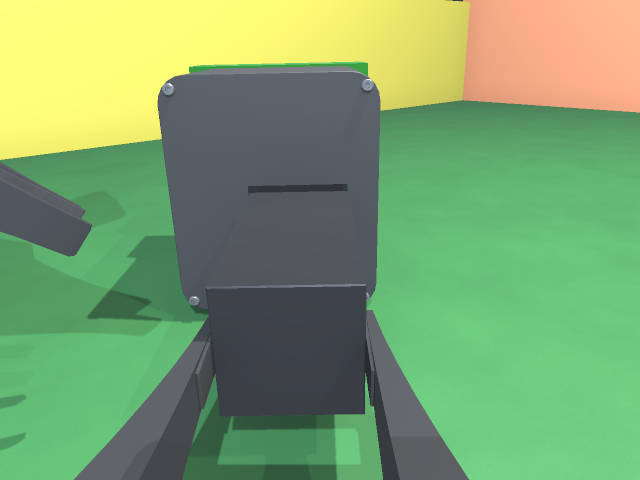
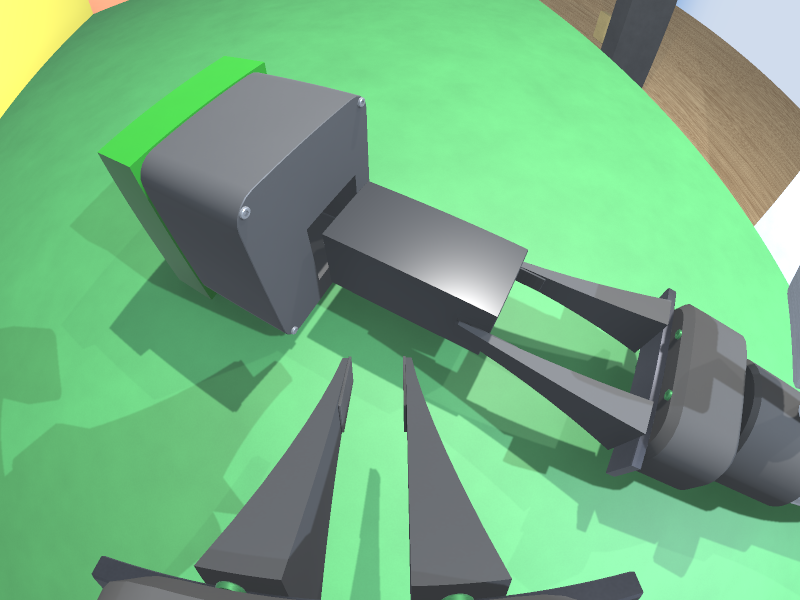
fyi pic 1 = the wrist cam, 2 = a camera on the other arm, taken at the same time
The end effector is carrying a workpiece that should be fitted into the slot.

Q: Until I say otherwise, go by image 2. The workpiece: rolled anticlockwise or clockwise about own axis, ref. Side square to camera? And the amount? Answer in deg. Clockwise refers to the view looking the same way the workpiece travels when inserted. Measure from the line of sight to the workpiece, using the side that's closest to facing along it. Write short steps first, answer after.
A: Across its leading end, its midline runs from (326, 259) to (368, 207)
Square to the camera, that would run from (332, 267) to (364, 197)
So it's rolled about 33° clockwise
=> clockwise, 33 deg
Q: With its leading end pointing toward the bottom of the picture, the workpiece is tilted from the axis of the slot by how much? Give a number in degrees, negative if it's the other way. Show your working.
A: Leading end at (348, 232)
50 mm back along its center line: (432, 270)
If it were straight, that would be at (432, 269)
The difference has a component of 1.1 px toward the bottom of the picture
At about 1.99 px/mm, that's 1.1 / 1.99 = 0.6 mm
Its back end leans asin(0.6 / 50) = 1° that way, so its leading end points toward the top of the picture
=> -1
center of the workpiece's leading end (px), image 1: (300, 237)
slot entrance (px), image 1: (299, 231)
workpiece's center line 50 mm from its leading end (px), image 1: (295, 289)
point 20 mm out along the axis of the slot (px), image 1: (297, 248)
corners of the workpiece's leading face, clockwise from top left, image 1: (250, 192), (348, 190), (348, 279), (256, 281)
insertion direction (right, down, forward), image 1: [-0.01, -0.36, 0.93]
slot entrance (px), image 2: (336, 228)
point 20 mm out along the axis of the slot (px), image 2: (368, 242)
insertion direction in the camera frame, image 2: [-0.88, -0.42, 0.22]
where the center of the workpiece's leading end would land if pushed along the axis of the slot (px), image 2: (337, 227)
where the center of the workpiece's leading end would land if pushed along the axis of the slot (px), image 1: (301, 231)
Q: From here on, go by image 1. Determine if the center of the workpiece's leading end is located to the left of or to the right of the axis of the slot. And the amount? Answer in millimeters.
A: right, 0.9 mm
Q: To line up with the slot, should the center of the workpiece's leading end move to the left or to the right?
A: left
